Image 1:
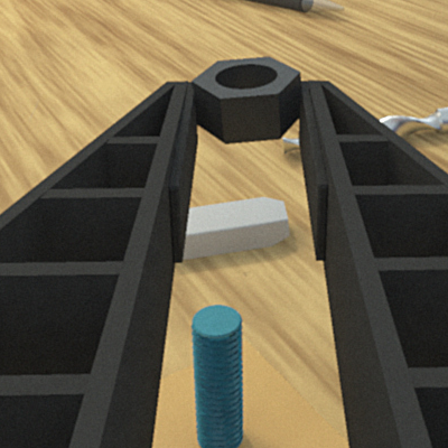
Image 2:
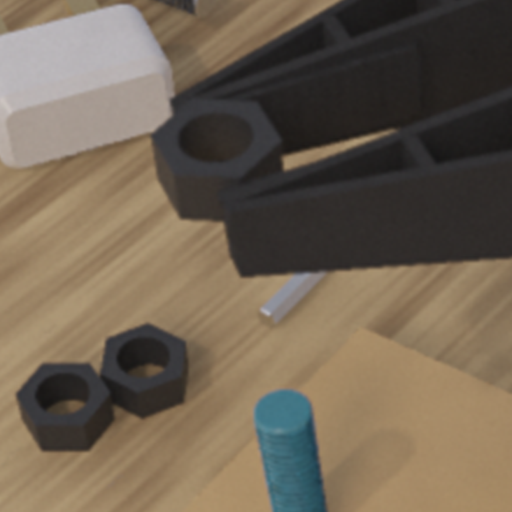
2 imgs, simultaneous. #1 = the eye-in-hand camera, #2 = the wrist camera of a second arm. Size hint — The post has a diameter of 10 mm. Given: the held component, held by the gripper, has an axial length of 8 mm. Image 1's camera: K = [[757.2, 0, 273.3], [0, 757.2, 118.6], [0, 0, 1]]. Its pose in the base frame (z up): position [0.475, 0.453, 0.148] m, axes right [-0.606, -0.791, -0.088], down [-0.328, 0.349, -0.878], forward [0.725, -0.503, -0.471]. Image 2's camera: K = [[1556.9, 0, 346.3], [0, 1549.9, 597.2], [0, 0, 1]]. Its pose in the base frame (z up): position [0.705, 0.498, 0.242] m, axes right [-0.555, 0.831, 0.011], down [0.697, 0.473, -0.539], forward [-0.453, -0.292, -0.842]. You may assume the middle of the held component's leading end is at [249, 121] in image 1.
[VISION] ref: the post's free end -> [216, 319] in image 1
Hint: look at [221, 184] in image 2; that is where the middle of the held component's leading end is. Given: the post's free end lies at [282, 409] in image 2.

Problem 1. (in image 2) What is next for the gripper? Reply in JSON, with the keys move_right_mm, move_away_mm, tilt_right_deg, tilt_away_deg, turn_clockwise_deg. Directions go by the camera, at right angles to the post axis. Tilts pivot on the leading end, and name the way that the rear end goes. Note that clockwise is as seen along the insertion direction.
{"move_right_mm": 3.2, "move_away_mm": -6.1, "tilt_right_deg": -3, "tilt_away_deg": 3, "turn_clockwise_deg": 0}
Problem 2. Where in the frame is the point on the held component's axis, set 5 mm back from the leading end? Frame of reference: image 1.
[247, 95]
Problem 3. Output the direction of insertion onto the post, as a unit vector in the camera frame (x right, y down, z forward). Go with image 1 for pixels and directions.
[-0.01, 0.91, 0.41]
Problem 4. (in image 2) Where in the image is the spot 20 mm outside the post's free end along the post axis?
[266, 318]
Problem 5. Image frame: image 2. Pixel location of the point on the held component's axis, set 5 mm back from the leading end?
[218, 157]
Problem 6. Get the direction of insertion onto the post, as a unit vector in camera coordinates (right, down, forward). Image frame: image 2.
[0.08, 0.59, 0.80]
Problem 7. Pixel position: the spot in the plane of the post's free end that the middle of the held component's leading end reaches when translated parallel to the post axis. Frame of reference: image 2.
[258, 386]
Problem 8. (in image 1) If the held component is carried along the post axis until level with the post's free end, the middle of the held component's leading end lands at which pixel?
[250, 312]
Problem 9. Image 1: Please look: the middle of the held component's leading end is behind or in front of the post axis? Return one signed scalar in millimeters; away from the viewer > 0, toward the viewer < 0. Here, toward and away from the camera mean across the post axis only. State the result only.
1.7
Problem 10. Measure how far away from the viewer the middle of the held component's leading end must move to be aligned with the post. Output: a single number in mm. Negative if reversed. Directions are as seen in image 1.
-1.7
